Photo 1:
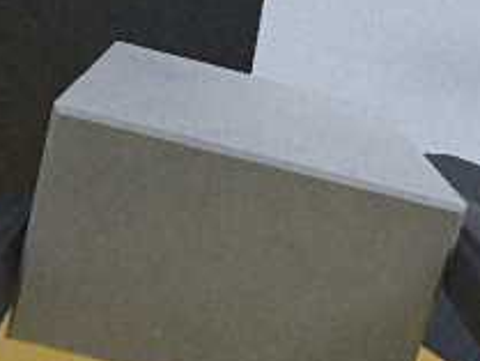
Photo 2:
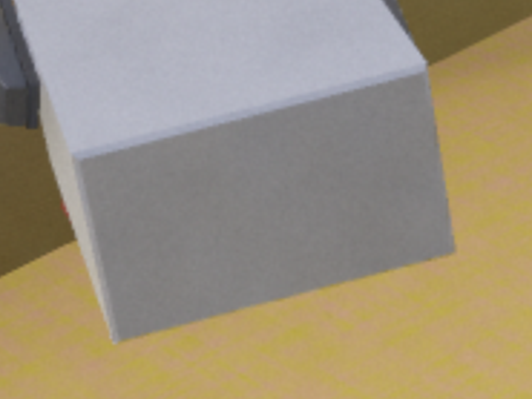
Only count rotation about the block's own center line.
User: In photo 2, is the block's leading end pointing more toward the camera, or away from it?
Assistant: toward

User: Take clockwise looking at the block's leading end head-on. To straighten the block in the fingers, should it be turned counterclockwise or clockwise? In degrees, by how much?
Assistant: 15° clockwise
